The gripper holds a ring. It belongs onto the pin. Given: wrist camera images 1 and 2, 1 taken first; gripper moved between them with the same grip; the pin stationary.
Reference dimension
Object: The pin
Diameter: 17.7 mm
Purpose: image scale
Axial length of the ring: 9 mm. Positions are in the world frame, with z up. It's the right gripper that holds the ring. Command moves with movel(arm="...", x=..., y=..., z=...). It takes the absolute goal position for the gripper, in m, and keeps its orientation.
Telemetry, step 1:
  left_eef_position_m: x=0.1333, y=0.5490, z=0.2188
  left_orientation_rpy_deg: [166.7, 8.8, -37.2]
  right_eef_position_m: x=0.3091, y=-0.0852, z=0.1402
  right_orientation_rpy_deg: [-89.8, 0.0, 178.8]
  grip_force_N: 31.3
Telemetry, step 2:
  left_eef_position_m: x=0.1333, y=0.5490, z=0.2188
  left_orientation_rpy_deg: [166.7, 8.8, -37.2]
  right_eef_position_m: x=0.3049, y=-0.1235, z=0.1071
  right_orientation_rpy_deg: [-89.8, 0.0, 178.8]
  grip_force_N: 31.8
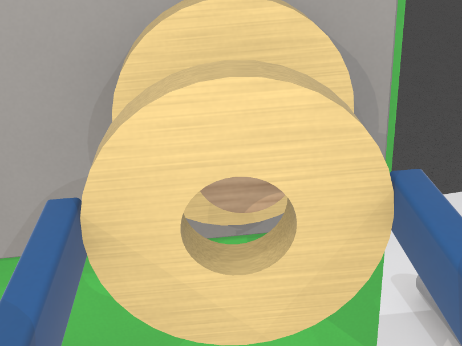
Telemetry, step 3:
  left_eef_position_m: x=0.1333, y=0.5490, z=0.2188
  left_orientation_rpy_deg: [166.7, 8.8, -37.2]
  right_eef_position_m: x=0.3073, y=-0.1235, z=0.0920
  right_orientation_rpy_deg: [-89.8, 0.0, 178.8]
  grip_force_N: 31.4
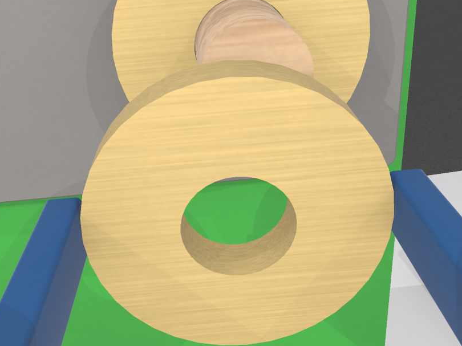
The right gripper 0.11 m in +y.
movel(arm="right", x=0.3073, y=-0.0135, z=0.0920)
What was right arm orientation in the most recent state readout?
[-89.8, 0.0, 178.8]
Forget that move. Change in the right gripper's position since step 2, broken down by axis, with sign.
x=0.0024, y=0.0000, z=-0.0151
